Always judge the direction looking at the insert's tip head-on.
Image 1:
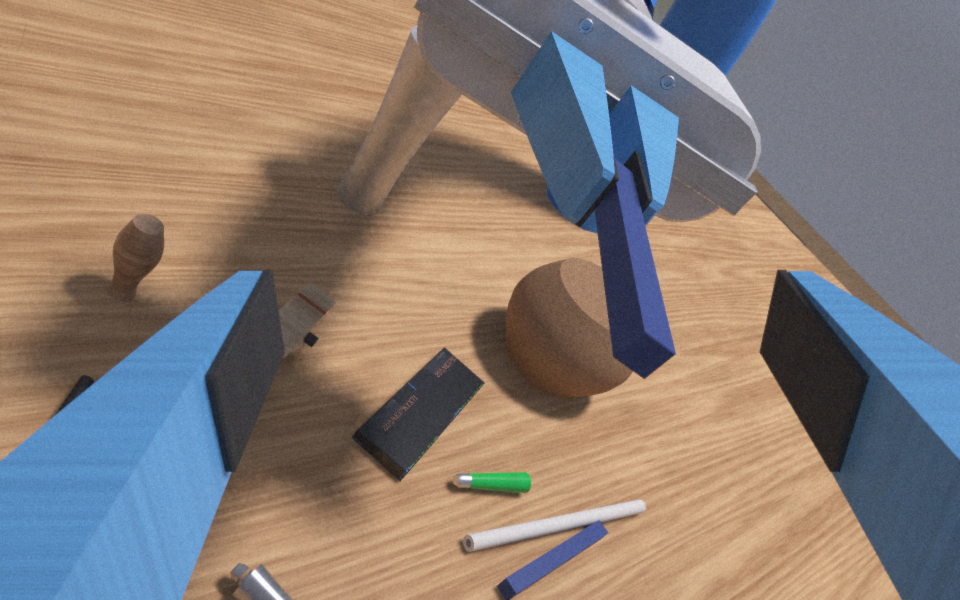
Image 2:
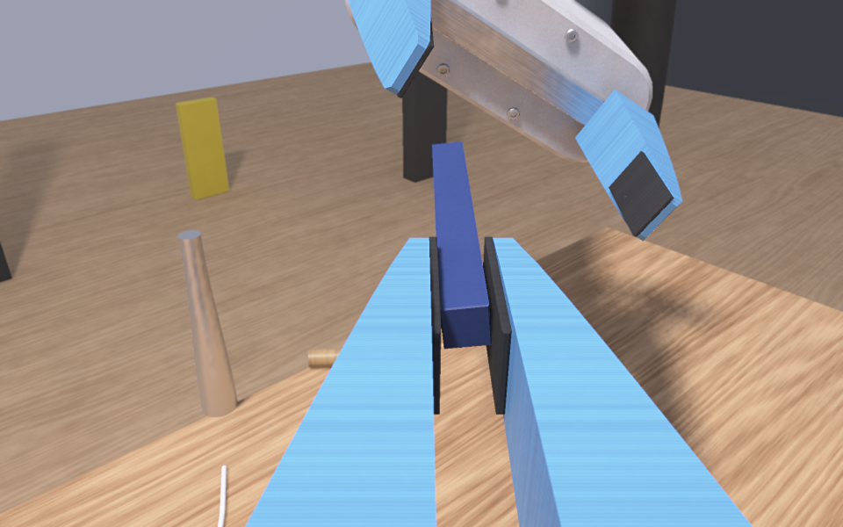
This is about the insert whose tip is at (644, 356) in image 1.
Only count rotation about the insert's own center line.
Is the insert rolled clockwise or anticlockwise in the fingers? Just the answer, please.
clockwise
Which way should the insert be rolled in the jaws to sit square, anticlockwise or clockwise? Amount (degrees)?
anticlockwise, 6°
